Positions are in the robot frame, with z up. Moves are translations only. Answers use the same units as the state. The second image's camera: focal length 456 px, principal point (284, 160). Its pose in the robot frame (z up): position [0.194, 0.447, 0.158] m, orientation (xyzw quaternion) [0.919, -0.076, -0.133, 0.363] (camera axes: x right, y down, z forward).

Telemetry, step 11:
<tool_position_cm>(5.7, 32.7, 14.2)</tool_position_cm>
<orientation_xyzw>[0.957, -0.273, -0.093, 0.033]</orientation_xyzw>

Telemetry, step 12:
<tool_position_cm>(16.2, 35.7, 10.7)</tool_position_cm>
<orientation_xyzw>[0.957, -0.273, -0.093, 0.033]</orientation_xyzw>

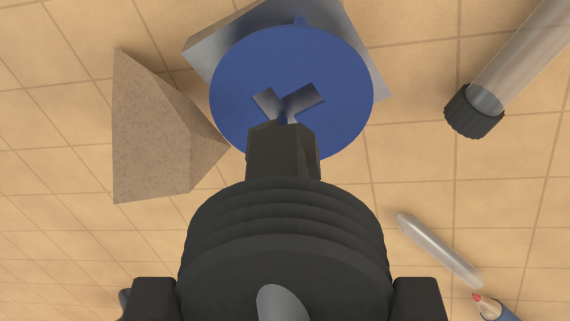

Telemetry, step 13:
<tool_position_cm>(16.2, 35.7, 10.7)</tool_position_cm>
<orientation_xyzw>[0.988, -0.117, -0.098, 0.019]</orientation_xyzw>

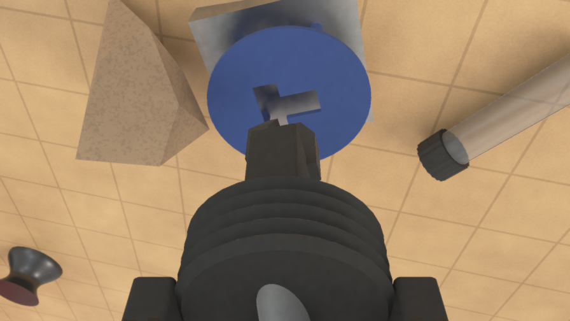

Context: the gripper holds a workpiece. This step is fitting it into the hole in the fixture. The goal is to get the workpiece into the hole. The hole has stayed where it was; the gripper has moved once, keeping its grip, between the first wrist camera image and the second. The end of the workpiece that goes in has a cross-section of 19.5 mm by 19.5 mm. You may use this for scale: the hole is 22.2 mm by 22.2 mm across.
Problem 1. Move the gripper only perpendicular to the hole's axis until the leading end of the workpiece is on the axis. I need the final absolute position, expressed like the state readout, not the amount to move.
(16.2, 35.3, 10.7)
